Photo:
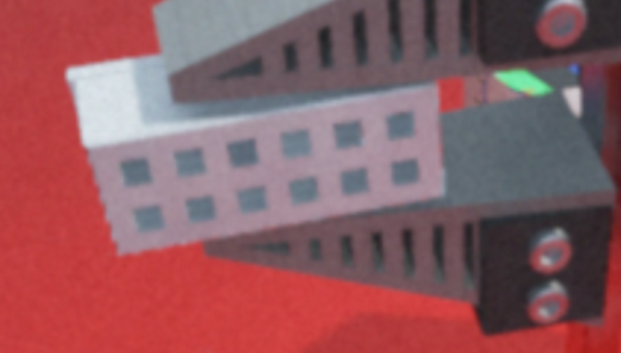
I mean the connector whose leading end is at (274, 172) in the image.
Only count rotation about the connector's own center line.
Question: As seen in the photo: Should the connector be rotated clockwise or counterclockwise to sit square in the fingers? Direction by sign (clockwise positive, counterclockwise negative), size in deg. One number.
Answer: 2

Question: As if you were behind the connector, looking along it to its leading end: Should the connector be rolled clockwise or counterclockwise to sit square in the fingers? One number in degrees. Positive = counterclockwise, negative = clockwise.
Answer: 2
